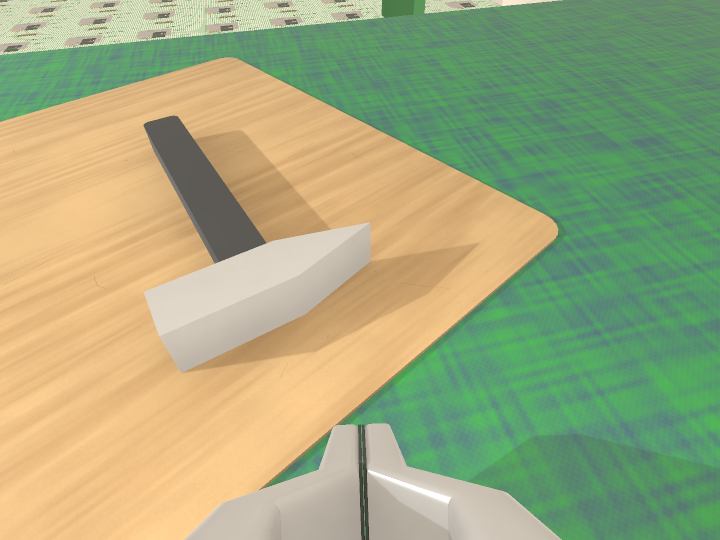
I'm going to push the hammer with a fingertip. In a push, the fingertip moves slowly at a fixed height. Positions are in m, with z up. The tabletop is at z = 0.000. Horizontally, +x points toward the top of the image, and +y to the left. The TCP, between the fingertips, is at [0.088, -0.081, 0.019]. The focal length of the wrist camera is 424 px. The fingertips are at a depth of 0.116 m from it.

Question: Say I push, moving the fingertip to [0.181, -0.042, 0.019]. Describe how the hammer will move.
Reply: It slides, and turns counterclockwise by about 30° (seen from above).

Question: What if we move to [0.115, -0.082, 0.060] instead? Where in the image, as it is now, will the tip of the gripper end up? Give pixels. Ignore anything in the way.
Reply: [367, 292]

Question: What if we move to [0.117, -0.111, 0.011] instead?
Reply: [453, 384]

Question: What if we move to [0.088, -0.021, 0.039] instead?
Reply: [115, 435]

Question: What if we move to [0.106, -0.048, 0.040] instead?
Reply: [239, 366]

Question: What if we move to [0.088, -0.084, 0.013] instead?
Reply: [373, 471]

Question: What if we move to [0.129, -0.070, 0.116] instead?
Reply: [293, 27]
